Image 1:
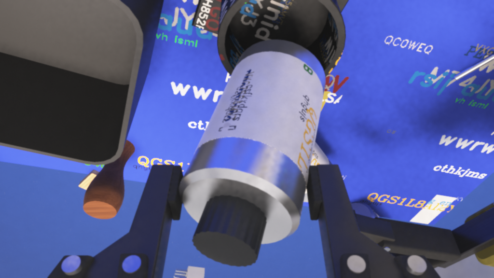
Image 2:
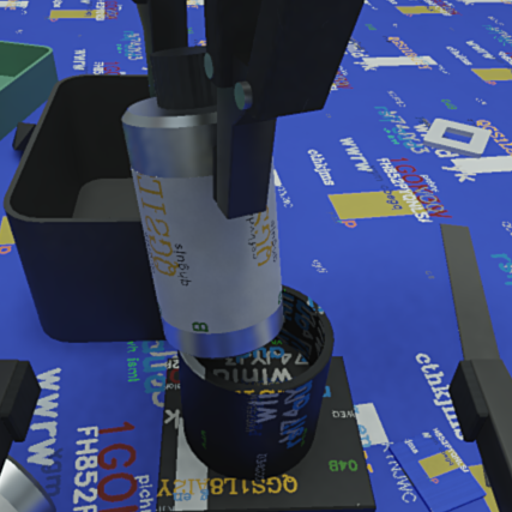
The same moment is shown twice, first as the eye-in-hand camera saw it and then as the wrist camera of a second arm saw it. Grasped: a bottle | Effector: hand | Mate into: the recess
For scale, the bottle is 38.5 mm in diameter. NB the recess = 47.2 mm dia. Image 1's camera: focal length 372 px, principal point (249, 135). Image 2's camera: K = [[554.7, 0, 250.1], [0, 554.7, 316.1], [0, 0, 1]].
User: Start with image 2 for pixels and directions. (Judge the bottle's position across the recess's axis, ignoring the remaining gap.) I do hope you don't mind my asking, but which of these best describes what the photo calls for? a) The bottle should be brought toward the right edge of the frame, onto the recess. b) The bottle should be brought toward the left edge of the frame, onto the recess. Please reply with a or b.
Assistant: a

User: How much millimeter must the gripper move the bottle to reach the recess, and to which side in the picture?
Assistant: 10.3 mm to the right

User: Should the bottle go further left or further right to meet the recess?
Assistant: right

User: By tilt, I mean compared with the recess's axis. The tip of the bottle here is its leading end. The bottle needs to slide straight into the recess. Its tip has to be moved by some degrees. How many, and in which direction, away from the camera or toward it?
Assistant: 13 degrees, away from the camera.

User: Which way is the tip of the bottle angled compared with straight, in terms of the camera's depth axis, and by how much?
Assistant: Toward the camera, 13°

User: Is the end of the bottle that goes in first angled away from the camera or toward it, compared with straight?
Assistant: toward

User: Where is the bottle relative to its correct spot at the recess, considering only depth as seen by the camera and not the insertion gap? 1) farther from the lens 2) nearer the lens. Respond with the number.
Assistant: 2

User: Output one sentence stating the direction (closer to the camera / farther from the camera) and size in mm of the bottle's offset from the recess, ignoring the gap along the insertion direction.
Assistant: The bottle is 5.0 mm closer to the camera.

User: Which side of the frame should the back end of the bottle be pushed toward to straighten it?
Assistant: Right

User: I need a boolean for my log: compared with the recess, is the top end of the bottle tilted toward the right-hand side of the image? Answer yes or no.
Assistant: no

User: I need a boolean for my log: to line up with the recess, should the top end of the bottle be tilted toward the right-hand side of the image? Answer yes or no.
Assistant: yes
